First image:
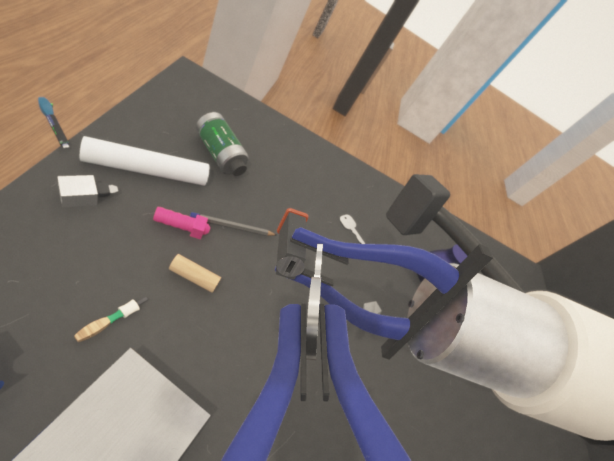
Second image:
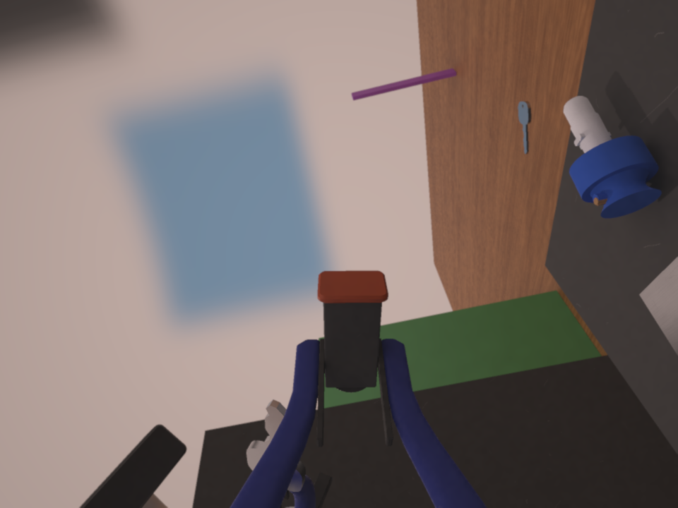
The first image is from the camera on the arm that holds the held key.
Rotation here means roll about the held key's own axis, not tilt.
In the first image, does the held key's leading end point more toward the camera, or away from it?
Away
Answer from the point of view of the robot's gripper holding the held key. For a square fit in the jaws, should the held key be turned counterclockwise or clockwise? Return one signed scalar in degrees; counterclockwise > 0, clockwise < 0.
0
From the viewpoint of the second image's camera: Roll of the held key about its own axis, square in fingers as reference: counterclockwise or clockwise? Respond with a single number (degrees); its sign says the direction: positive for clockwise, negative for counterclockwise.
0
